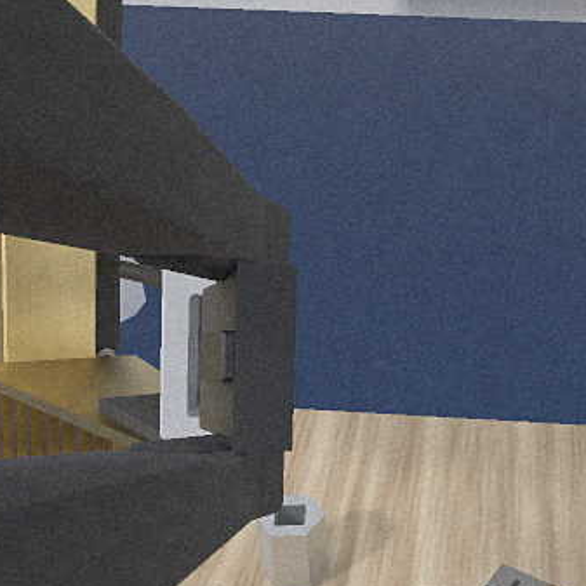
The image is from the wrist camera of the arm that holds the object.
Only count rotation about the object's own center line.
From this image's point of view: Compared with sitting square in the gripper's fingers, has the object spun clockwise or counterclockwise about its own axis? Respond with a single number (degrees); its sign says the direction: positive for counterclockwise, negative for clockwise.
0
